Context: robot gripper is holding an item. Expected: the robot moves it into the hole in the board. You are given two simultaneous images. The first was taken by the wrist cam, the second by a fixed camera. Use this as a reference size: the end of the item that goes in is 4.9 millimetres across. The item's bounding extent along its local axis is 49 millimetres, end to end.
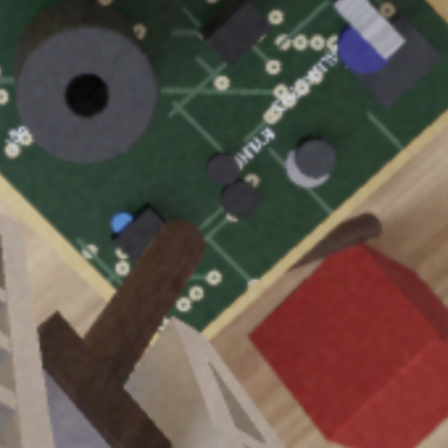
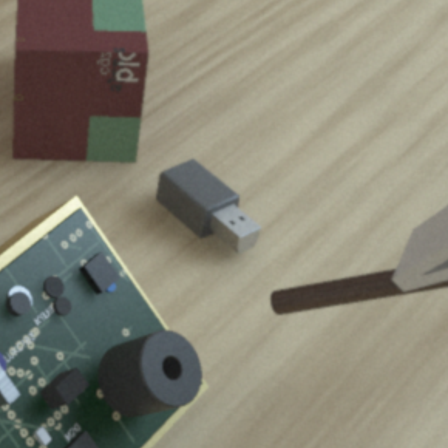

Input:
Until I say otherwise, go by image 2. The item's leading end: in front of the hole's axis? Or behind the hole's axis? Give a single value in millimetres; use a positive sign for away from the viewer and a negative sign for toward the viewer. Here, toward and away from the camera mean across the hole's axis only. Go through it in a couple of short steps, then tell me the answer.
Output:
Image 2: tip at [275, 303], hole at [172, 368]
Image 1: tip at [181, 242], hole at [87, 95]
Let g be the gap along the axis, d the offset away from image 2's camera, and s the offset downward in image 2
s ≈ -6.8 mm
In image 2 it looks 22.6 mm out along the axis: 0.65 g + 0.76 d + 0.02 s = 22.6
In image 1 it looks 4.9 mm across the axis (right is positive): -1.0 d - 0.1 s = 4.9
Solving: g = 39.9 mm, d = -4.2 mm
Answer: -4.2
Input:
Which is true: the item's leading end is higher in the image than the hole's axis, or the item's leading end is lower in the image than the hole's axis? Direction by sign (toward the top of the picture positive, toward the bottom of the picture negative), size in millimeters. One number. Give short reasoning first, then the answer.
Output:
Tip at [275, 303], hole at [172, 368]
Gap along the axis ≈ 40.2 mm
Pushed straight in, it lands at [149, 343]
Its miss has a component of 30.5 px toward the top of the picture
Scale that way ≈ 4.48 px/mm
Offset = 30.5 / 4.48 = 6.8 mm
Answer: 6.8
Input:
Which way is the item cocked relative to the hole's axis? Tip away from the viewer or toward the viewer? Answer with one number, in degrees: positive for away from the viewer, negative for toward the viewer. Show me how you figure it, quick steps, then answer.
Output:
Tip at [275, 303]
20 mm back along its center line: [376, 285]
If it were straight, that would be at [354, 278]
The difference has a component of 24.2 px away from the viewer
At about 3.68 px/mm, that's 24.2 / 3.68 = 6.6 mm
Its rear end leans asin(6.6 / 20) = 19° that way, so its tip points toward the viewer
Answer: -19
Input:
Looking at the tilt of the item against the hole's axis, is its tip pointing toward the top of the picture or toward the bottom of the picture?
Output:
Up
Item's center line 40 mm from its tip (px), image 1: [64, 420]
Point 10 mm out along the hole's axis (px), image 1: [93, 116]
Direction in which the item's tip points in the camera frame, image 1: [0.35, -0.16, 0.92]
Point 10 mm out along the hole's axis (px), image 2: [201, 360]
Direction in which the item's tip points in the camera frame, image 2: [-0.75, 0.21, 0.62]
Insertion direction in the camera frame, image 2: [-0.47, 0.29, 0.83]
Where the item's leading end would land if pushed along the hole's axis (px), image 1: [138, 131]
